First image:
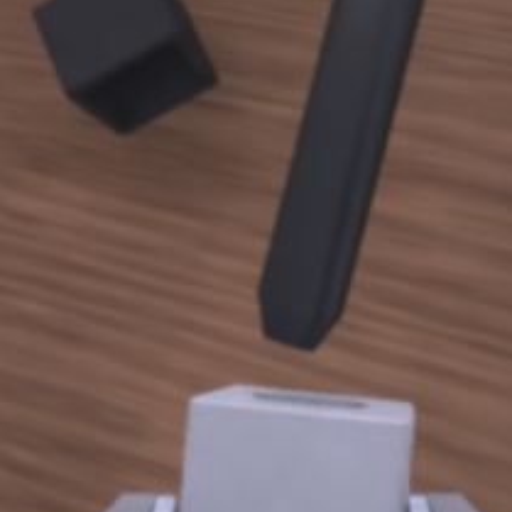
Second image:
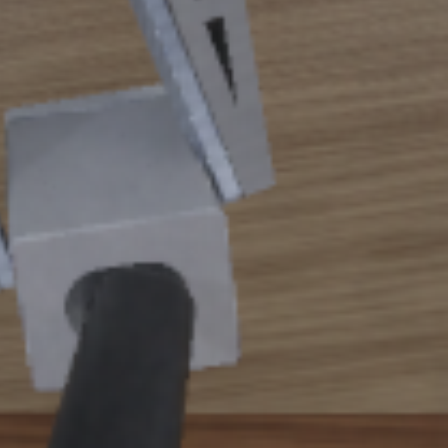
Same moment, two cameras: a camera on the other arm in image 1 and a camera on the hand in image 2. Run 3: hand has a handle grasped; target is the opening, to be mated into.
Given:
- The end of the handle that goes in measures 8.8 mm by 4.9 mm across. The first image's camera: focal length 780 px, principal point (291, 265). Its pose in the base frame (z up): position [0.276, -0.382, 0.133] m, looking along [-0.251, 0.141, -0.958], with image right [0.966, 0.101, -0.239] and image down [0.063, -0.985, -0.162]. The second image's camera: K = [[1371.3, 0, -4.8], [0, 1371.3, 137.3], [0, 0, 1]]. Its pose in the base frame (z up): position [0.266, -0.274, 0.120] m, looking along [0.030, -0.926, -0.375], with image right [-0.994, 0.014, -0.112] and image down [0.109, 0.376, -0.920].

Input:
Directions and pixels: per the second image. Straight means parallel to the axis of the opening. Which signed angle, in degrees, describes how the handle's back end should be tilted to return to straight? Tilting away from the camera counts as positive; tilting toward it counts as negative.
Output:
+3°
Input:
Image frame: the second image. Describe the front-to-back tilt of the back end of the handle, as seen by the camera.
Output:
Leaning toward the camera
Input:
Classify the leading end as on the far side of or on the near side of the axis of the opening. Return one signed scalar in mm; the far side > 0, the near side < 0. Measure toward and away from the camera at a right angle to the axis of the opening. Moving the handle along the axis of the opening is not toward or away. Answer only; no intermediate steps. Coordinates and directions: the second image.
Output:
-4
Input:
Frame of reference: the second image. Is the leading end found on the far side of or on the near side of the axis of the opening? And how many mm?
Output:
4 mm to the near side
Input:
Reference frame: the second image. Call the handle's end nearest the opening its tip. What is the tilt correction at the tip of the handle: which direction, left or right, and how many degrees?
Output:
Left, 10°
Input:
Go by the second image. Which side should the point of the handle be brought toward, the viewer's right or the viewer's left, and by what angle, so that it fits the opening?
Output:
The viewer's left, 10°
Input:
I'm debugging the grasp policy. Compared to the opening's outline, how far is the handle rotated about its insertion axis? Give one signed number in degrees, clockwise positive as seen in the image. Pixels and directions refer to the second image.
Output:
19°
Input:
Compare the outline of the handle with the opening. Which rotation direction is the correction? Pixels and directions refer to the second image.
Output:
Counterclockwise
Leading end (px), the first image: (288, 344)
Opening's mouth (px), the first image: (309, 400)
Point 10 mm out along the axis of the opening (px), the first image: (317, 298)
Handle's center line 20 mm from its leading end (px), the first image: (342, 137)
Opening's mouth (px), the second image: (127, 303)
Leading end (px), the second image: (147, 285)
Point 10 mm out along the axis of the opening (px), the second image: (138, 352)
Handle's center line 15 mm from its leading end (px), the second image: (131, 362)
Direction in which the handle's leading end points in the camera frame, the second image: [0.18, -0.29, 0.94]
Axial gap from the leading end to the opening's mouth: 5 mm
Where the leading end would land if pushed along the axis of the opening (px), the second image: (140, 261)
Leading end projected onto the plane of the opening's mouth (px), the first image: (284, 402)
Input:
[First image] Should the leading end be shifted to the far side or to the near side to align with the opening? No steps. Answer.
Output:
Far side
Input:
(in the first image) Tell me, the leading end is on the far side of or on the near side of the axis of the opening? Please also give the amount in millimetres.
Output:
4 mm to the near side
